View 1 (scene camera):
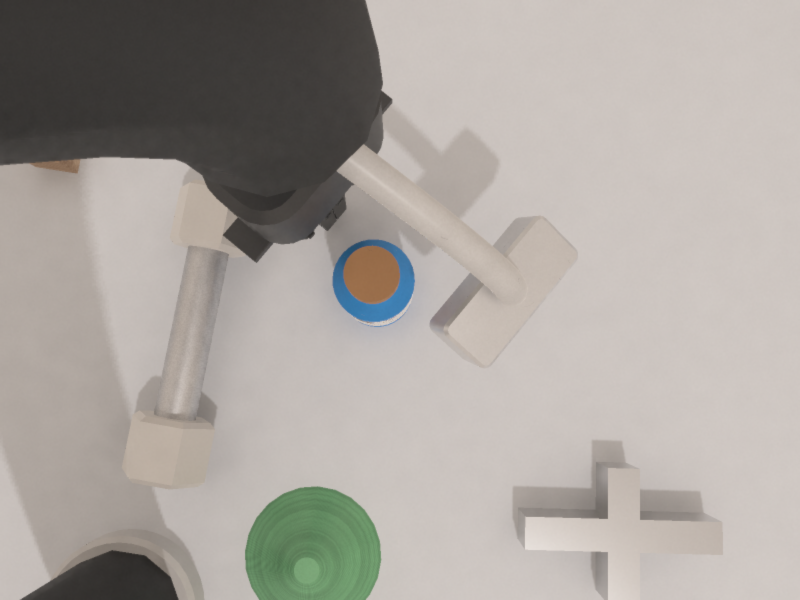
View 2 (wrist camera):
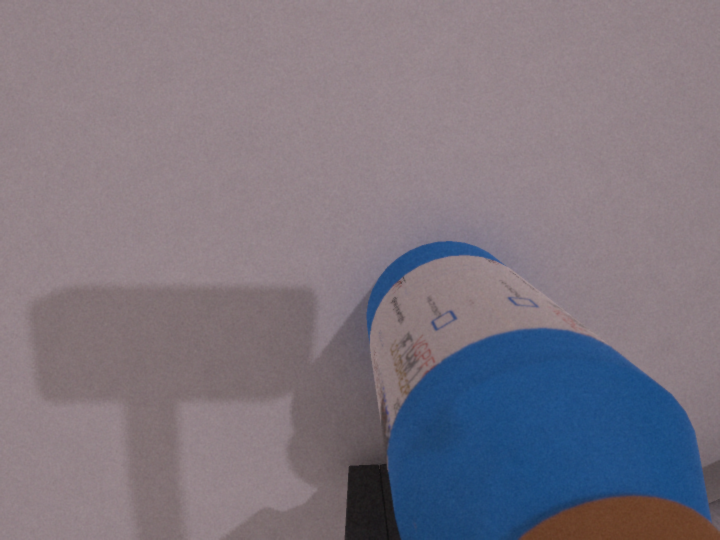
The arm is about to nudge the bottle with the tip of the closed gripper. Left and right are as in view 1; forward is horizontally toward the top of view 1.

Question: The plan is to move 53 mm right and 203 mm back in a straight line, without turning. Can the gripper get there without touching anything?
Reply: No.
